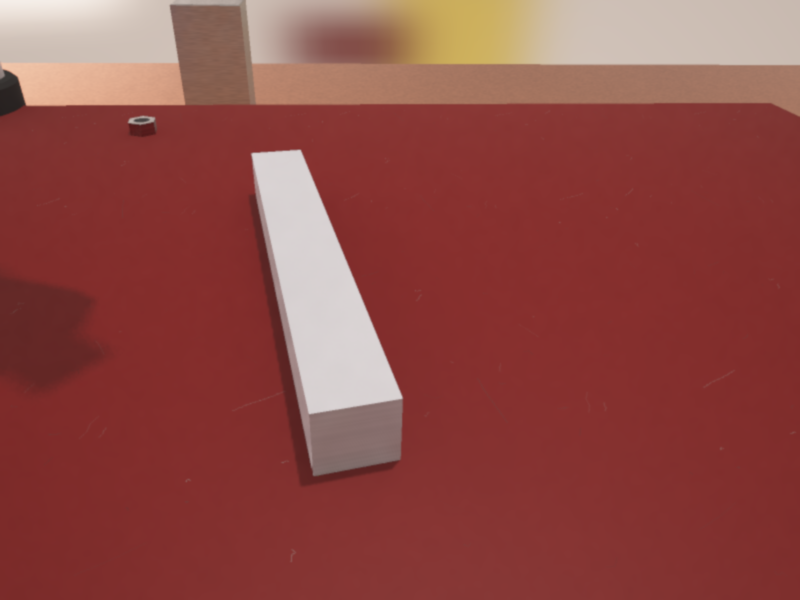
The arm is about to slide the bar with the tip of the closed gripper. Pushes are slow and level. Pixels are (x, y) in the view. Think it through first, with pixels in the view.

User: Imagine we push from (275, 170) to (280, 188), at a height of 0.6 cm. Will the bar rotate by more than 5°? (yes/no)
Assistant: Center of mass: (305, 263)
The line of the push goes through the center of mass.
That leaves almost no lever to turn it.
Answer: no
